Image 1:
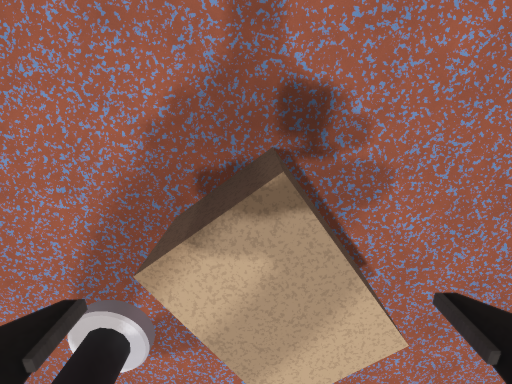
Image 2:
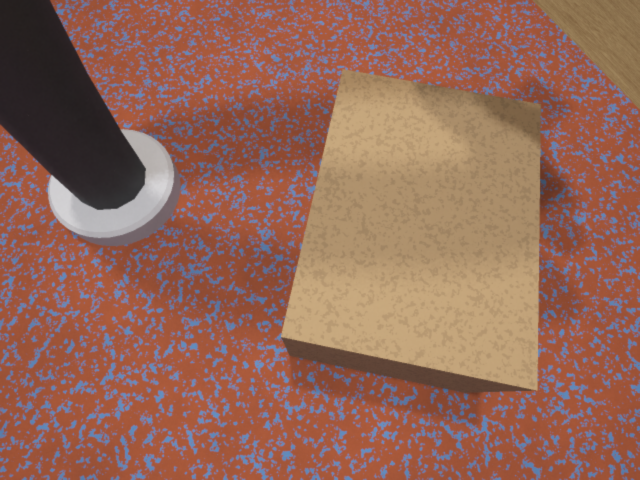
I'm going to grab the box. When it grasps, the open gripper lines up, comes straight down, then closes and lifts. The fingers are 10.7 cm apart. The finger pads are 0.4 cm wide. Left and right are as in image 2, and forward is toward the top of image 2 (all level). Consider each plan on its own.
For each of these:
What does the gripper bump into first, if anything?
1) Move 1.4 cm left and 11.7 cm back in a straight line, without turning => Nothing
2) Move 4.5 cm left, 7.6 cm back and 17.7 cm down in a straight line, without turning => The box
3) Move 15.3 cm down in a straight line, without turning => The box
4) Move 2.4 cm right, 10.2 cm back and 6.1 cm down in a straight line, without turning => Nothing
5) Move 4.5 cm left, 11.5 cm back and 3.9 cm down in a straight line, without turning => Nothing
